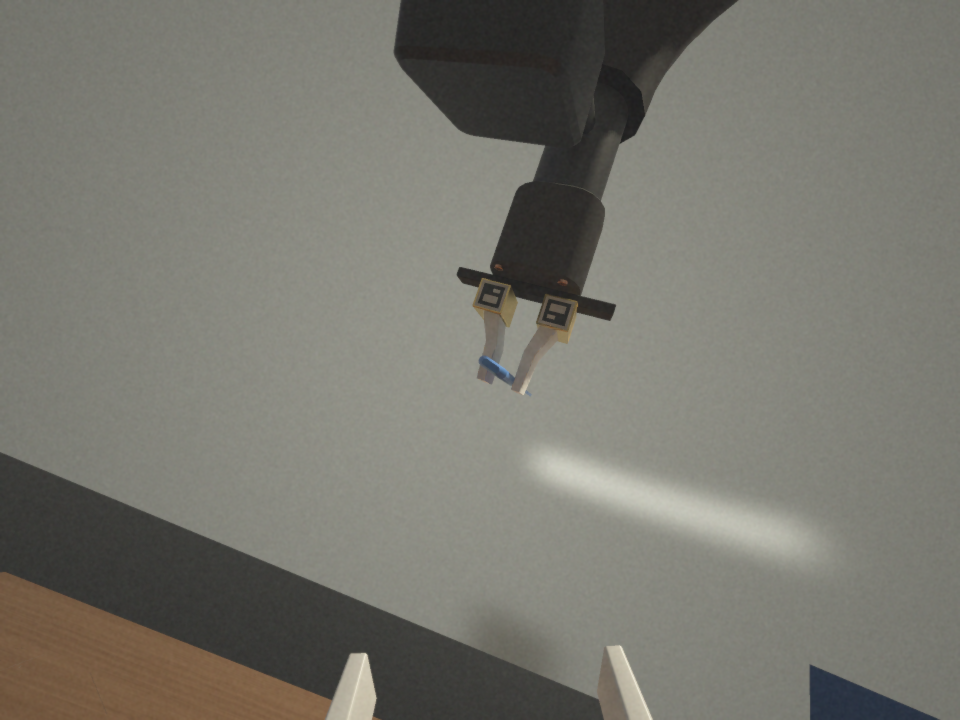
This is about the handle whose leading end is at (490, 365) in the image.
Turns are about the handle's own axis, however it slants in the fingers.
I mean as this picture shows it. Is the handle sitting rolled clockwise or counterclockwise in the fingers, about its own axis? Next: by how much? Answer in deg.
17 degrees clockwise

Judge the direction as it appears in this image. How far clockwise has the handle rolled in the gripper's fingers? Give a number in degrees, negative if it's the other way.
17

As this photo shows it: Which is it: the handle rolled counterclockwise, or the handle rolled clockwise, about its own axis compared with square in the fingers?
Clockwise
